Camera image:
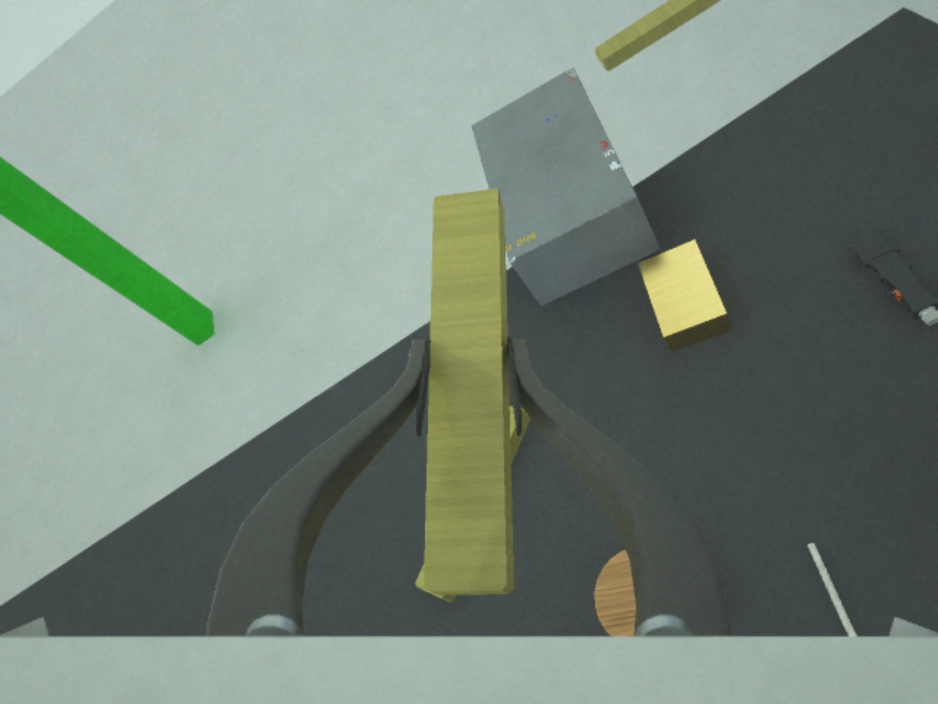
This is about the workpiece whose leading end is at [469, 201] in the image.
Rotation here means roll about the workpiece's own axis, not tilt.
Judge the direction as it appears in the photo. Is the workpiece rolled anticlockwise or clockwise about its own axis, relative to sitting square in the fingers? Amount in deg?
12° anticlockwise
